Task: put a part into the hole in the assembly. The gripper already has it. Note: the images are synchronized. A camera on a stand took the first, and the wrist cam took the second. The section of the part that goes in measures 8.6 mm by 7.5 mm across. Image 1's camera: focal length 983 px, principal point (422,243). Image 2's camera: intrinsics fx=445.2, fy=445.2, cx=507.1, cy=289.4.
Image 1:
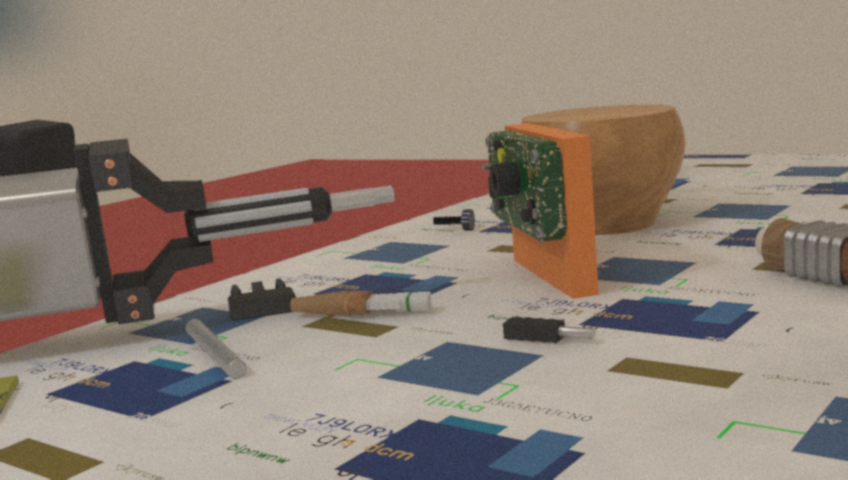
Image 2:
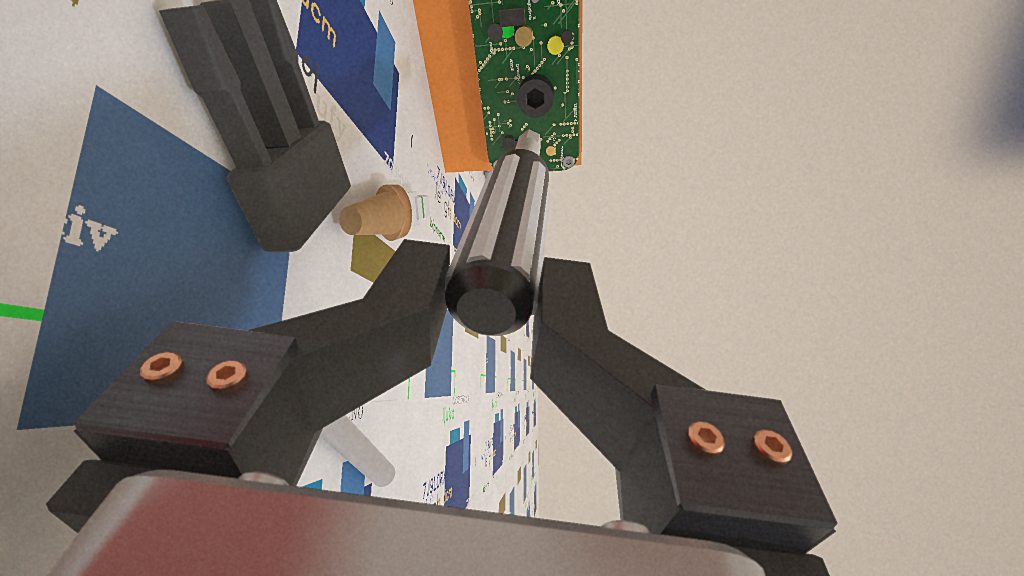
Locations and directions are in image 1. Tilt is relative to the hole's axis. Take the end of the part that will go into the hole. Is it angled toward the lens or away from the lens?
Toward the lens

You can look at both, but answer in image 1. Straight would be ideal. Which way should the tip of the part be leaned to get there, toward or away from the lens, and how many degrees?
Away from the lens, 1.6°

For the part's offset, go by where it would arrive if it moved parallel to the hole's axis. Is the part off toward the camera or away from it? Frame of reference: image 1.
toward

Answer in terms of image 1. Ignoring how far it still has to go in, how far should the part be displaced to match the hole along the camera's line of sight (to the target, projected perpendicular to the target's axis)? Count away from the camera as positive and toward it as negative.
+1 mm

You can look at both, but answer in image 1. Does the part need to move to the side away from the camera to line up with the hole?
Yes
